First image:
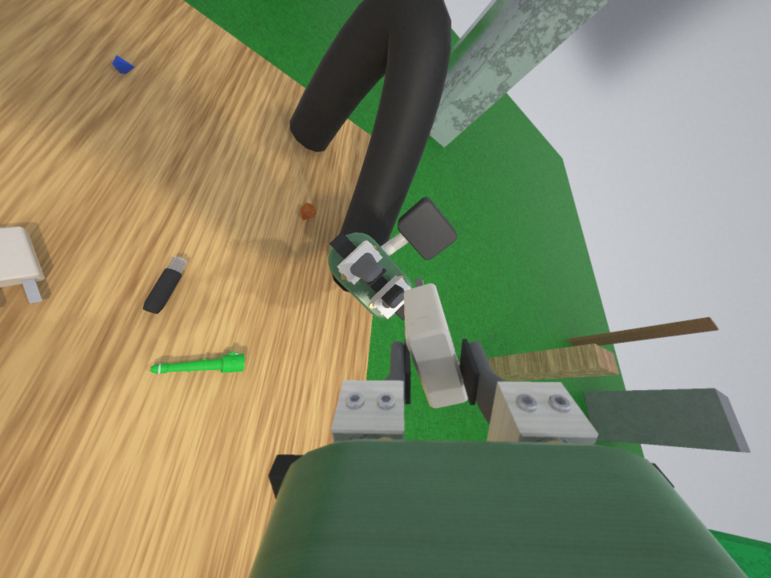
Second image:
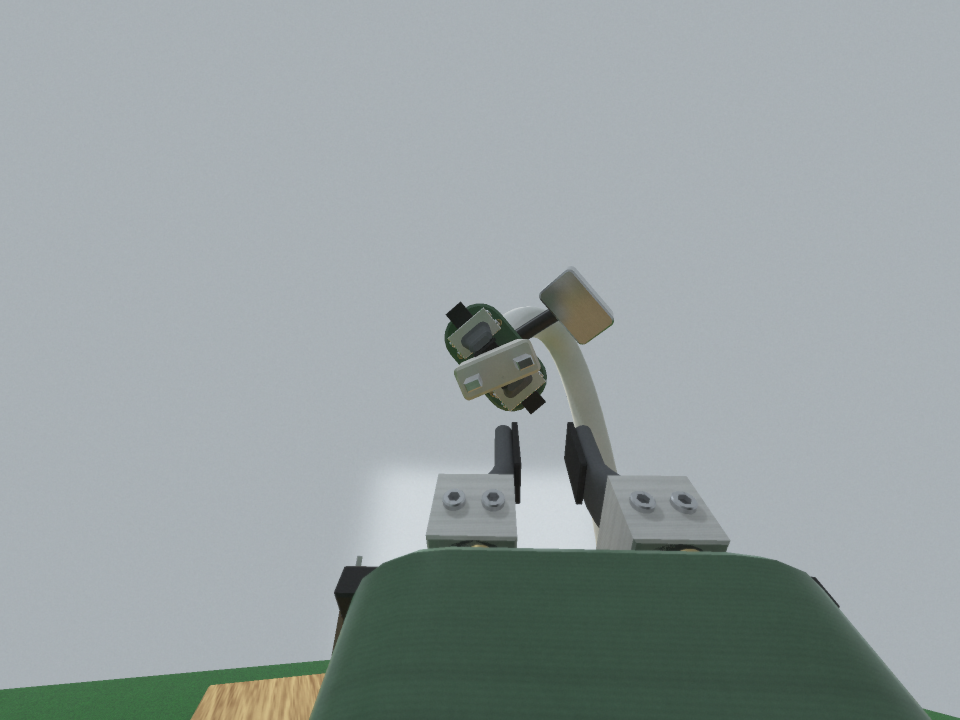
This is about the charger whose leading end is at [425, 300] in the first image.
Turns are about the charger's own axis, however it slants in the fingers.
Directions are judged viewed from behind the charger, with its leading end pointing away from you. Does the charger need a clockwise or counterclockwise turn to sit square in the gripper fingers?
clockwise
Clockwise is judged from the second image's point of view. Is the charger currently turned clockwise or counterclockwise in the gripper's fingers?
clockwise
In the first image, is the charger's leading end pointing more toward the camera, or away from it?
away
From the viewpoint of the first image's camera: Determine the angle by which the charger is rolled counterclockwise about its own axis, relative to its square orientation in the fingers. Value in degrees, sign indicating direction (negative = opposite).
+18
